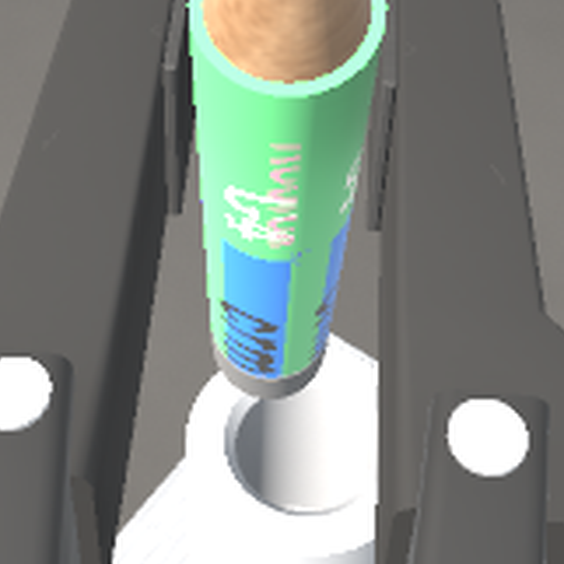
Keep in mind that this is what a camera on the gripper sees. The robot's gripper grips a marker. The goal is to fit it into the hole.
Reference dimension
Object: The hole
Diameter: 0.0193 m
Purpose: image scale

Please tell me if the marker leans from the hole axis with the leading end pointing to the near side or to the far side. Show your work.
If it were straight, the marker would be seen about 36° from end-on
It's seen about 15° from end-on
Its upper end leans 36 - 15 = 21° to the near side, so its leading end points to the far side
So: Far side
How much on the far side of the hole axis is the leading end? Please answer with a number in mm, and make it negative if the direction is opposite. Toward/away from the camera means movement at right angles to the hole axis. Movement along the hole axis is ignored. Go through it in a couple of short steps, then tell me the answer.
Leading end at (269, 342), hole at (304, 440)
Gap along the axis ≈ 13.6 mm
Pushed straight in, it lands at (267, 401)
Its miss has a component of 36.0 px to the far side
Scale that way ≈ 6.32 px/mm
Offset = 36.0 / 6.32 = 5.7 mm
So: 5.7
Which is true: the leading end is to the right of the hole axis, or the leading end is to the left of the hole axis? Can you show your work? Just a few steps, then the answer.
Leading end at (269, 342), hole at (304, 440)
Gap along the axis ≈ 13.6 mm
Pushed straight in, it lands at (267, 401)
Its miss has a component of 39.3 px left
Scale that way ≈ 7.12 px/mm
Offset = 39.3 / 7.12 = 5.5 mm
So: Left
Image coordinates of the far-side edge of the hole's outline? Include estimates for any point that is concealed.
(306, 380)
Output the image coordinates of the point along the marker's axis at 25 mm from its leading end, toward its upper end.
(272, 287)
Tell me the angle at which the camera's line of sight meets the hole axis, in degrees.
32
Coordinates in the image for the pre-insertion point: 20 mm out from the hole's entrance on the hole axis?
(310, 352)
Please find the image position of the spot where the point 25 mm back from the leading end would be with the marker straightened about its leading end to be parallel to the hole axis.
(274, 221)
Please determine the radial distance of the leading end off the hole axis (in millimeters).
7.9
